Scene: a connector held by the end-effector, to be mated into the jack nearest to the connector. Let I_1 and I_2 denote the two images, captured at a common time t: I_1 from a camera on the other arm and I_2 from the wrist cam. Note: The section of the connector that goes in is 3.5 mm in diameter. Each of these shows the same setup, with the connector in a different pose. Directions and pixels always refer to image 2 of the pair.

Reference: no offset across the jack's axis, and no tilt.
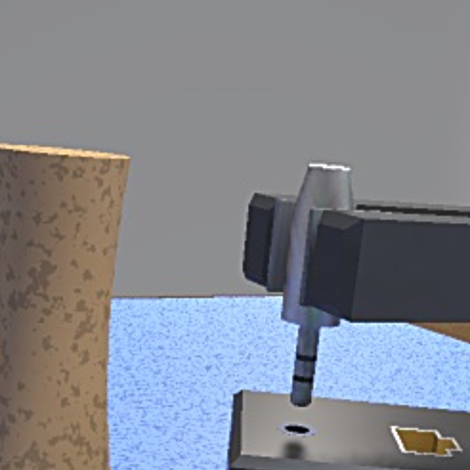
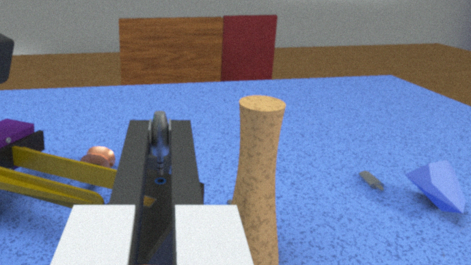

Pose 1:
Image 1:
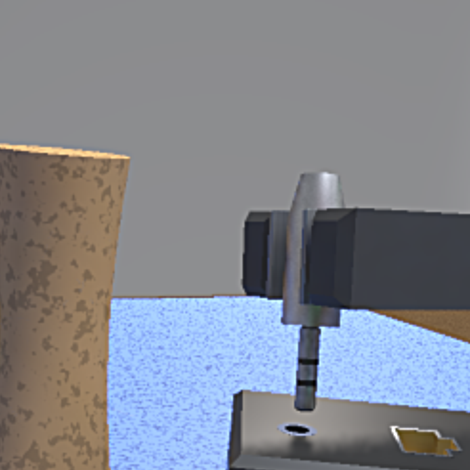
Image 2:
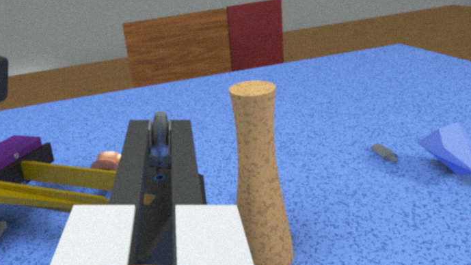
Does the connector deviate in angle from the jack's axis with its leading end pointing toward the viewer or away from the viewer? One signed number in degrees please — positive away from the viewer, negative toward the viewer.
3

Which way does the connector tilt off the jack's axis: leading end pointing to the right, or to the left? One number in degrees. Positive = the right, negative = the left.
-10

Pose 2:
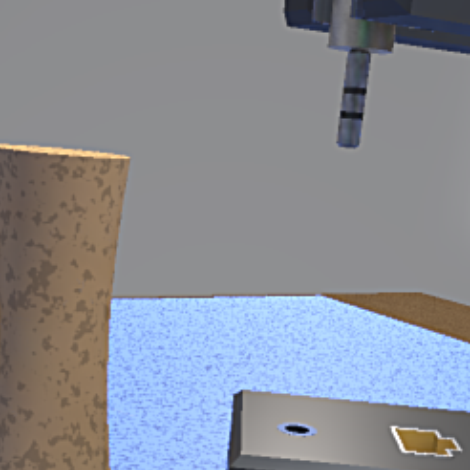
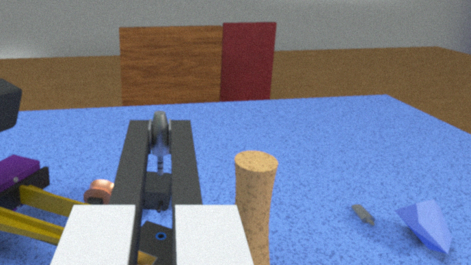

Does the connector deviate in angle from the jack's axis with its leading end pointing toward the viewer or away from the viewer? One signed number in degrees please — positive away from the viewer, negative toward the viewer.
0

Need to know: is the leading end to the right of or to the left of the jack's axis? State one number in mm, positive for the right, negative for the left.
-0.1

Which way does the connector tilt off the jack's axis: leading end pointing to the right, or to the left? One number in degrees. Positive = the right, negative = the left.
0
